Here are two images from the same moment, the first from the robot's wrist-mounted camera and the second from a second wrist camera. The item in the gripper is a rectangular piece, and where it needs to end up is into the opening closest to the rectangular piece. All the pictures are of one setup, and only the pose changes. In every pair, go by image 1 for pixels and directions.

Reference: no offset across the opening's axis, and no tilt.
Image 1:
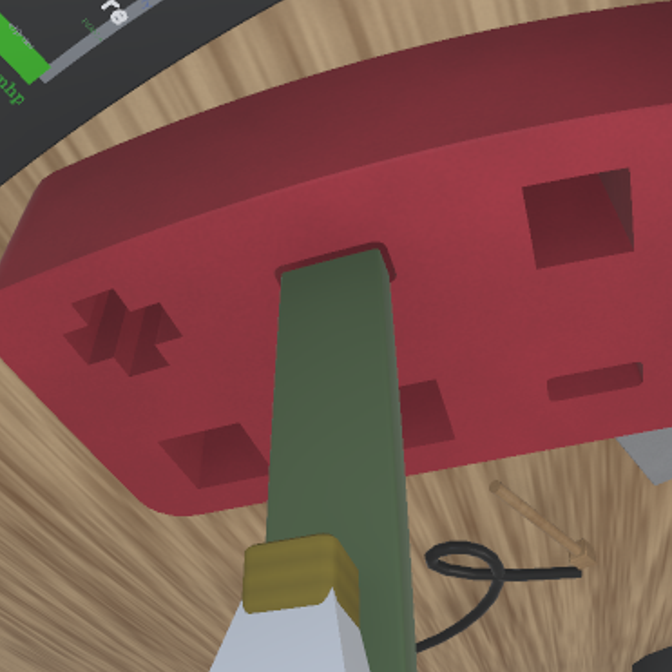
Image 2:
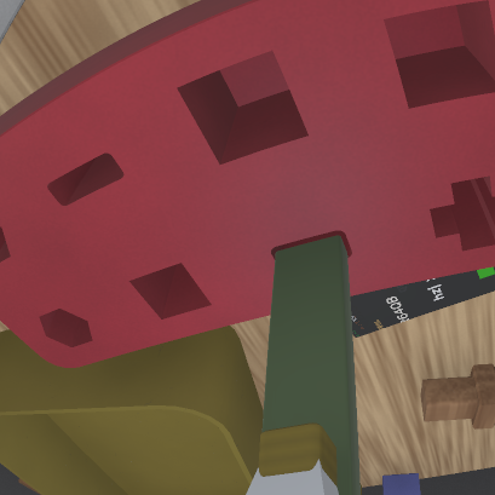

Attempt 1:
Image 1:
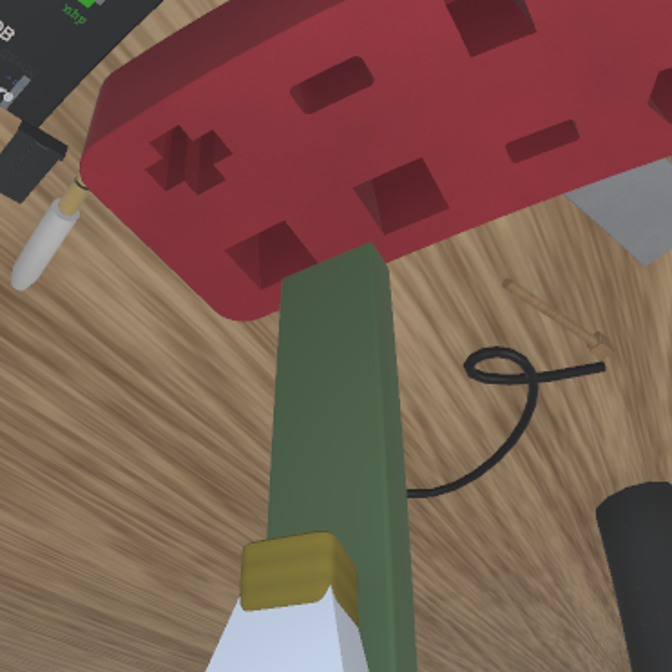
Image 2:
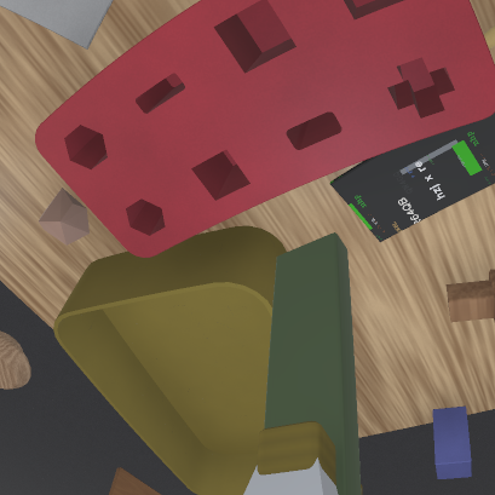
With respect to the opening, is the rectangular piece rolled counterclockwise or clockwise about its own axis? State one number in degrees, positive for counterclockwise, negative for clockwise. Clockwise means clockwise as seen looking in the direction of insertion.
0

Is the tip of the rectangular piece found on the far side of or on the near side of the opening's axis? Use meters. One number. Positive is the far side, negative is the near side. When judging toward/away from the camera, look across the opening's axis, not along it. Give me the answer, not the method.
-0.0046

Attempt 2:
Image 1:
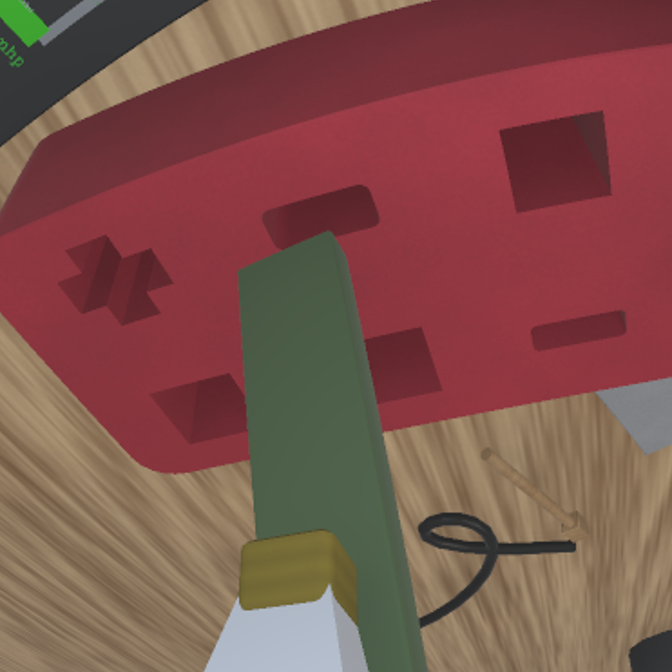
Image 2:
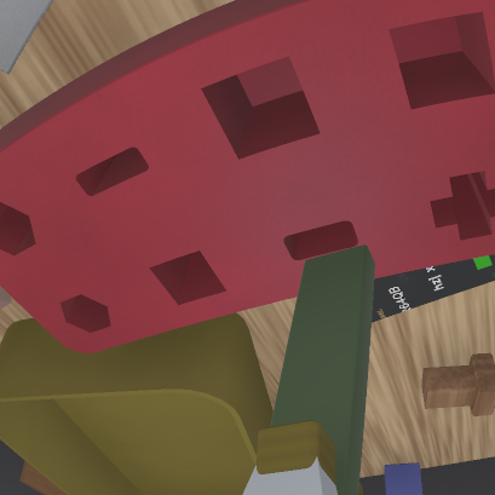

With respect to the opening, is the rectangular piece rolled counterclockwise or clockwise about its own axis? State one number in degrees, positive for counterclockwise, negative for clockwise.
+6

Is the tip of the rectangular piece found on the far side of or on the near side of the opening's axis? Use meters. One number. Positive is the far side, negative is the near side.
+0.0018

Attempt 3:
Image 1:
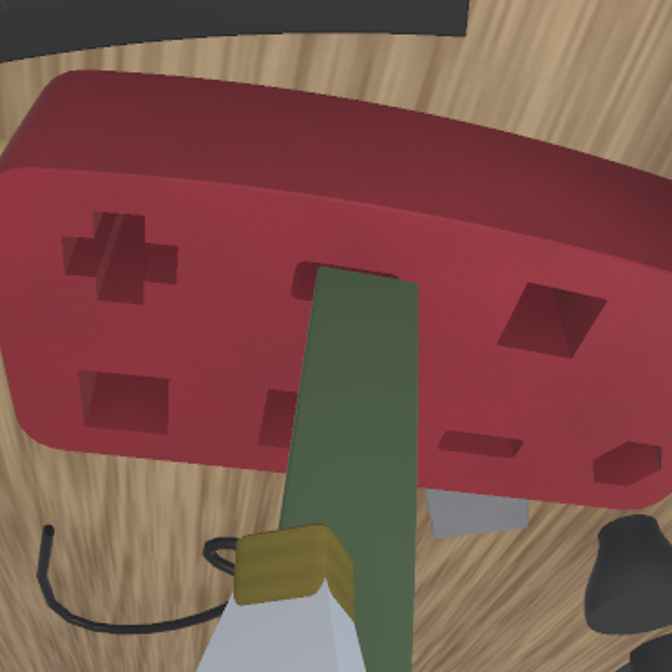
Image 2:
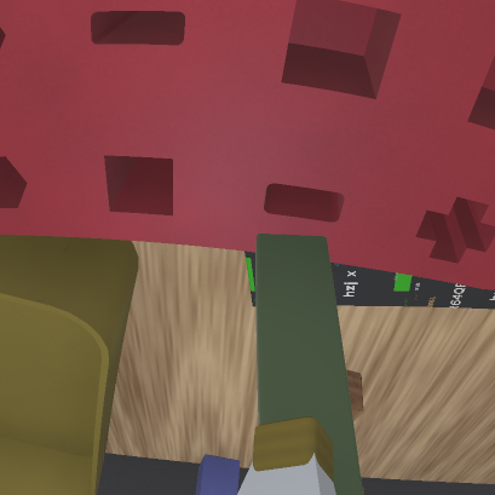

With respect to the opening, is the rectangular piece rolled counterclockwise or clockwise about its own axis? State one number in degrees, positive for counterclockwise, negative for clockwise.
+3

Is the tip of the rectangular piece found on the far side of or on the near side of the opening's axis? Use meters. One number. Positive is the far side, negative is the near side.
-0.0063
